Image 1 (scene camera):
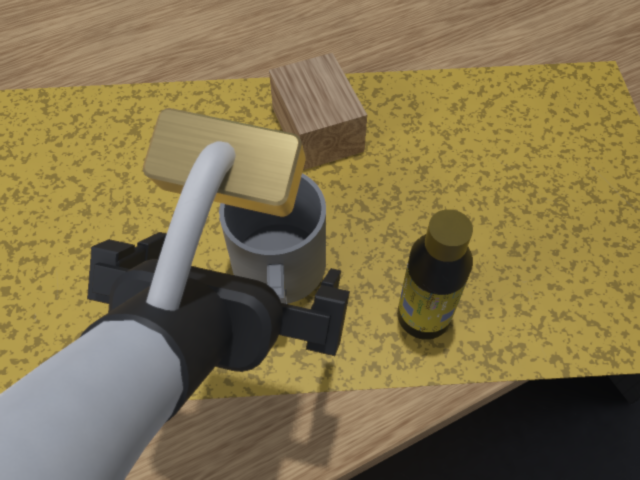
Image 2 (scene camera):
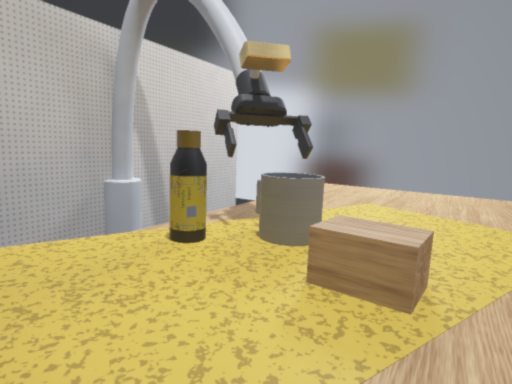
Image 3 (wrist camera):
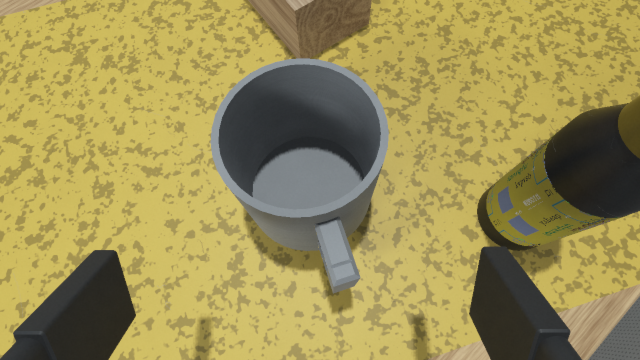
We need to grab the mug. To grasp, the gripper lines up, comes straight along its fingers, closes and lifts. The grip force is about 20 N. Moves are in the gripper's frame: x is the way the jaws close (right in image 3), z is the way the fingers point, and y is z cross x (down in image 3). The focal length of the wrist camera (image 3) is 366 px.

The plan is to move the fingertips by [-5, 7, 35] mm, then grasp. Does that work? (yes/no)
no

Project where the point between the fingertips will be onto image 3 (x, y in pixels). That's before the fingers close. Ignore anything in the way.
[293, 238]
